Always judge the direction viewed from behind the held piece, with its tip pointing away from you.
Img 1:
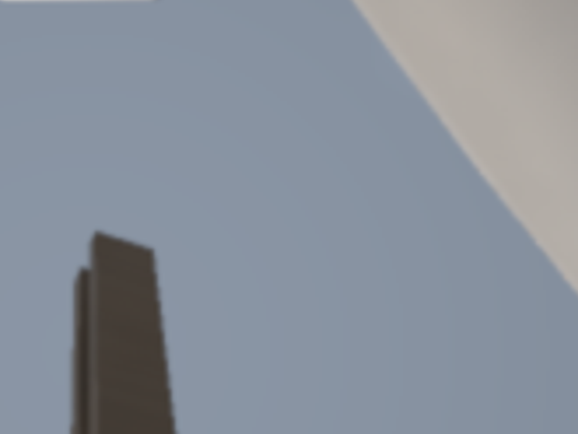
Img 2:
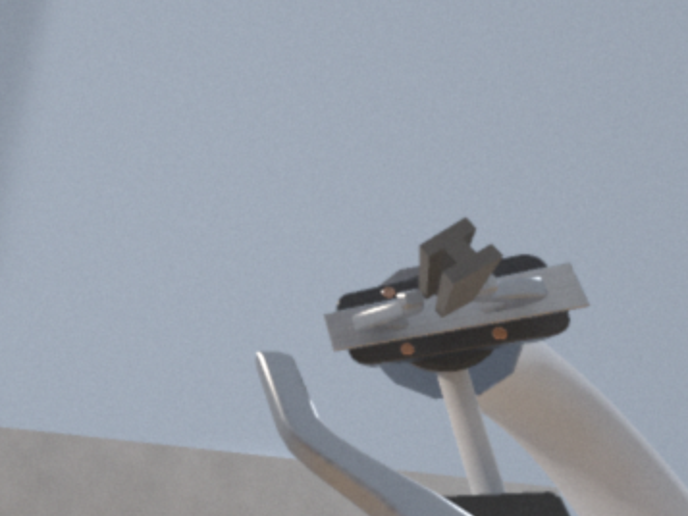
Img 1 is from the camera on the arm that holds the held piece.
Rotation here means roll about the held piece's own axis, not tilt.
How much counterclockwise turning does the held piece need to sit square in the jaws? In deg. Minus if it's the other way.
19.7
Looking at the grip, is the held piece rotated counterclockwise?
no
